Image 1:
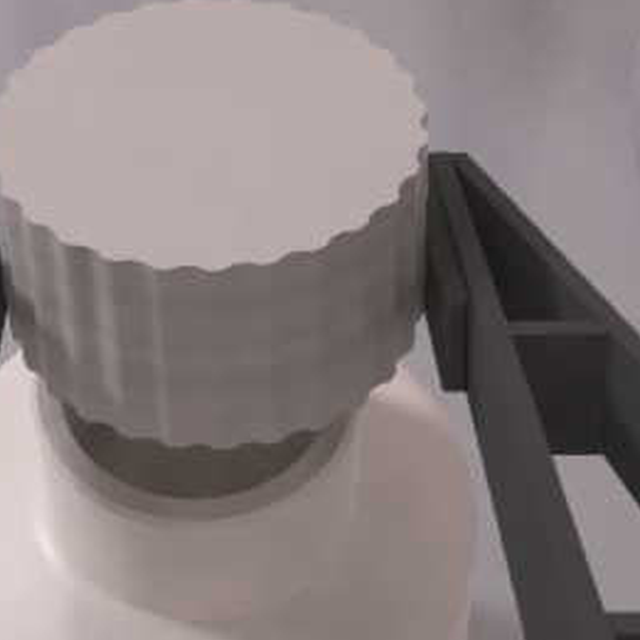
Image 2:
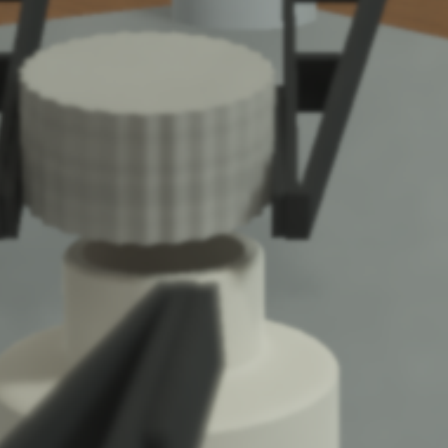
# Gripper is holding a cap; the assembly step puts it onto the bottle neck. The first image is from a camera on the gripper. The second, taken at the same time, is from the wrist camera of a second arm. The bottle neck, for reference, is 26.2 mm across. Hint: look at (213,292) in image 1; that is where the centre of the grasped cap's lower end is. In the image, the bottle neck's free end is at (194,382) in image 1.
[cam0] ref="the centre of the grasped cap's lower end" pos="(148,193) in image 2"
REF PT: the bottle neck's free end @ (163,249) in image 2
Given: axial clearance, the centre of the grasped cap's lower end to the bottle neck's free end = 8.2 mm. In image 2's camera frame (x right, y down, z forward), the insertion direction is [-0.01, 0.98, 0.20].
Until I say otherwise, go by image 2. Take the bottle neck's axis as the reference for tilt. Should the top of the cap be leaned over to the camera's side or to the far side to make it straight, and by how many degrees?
To the far side, 7 degrees.

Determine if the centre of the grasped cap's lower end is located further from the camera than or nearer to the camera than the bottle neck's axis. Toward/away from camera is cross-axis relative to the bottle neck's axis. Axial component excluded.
nearer
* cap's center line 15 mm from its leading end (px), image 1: (204,139)
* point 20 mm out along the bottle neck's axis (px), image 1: (185,212)
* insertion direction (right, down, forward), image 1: [0.08, 0.76, 0.64]
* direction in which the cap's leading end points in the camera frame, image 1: [0.09, 0.84, 0.54]
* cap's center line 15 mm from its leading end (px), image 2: (147,83)
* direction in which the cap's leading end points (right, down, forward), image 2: [-0.03, 0.94, 0.33]
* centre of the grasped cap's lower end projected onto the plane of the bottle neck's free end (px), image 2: (148,255)
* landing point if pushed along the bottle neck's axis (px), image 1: (216,358)

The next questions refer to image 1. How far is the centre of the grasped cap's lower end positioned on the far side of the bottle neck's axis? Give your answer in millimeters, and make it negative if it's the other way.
2

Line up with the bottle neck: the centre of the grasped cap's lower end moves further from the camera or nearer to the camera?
nearer
